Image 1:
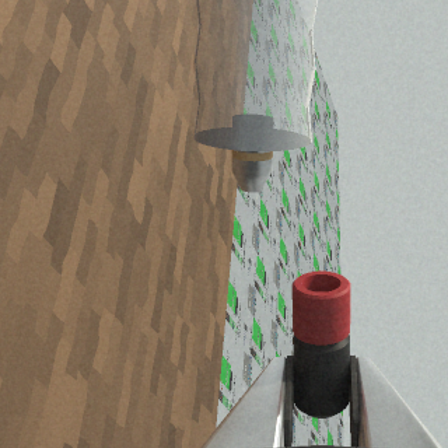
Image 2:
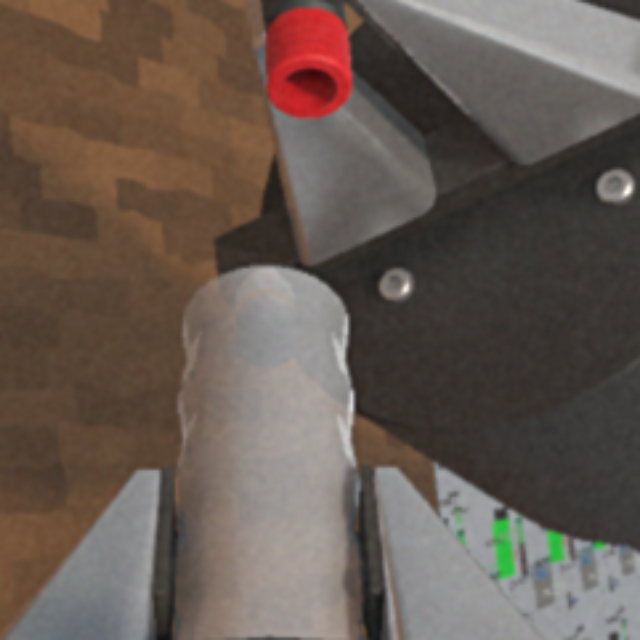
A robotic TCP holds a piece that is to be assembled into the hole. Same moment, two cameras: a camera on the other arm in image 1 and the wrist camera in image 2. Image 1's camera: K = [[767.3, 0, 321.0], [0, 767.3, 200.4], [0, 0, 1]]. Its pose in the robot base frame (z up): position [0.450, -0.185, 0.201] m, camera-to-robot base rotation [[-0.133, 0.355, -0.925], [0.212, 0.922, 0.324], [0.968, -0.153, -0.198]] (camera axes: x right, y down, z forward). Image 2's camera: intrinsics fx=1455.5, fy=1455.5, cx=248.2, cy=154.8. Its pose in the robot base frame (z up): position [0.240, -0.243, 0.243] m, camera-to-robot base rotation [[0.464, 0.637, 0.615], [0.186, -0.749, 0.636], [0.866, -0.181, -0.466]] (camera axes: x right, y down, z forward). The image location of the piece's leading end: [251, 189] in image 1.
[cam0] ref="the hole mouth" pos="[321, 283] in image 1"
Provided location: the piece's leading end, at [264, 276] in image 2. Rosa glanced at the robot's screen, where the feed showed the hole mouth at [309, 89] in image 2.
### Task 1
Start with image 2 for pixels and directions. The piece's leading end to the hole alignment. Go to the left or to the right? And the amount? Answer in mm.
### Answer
Right, 6 mm

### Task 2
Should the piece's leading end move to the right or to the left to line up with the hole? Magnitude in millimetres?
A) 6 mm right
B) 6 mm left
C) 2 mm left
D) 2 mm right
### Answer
A

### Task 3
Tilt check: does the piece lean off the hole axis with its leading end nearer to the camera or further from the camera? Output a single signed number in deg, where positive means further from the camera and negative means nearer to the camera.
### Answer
+5.7

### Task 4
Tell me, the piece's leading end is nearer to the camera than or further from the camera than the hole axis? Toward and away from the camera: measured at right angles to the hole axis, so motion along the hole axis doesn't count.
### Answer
Further
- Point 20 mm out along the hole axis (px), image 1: [321, 166]
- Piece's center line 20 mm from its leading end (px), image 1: [255, 51]
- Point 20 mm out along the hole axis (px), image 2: [316, 219]
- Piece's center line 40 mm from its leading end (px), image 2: [268, 594]
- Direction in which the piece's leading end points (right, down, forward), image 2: [0.00, -0.62, 0.79]
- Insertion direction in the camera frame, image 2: [0.00, -0.69, 0.72]
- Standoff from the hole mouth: 18 mm
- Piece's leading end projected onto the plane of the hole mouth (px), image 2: [262, 158]
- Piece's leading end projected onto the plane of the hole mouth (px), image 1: [255, 300]

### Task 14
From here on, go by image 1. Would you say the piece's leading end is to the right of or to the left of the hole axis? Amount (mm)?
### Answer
Left, 11 mm

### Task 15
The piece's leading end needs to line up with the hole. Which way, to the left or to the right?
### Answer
Right
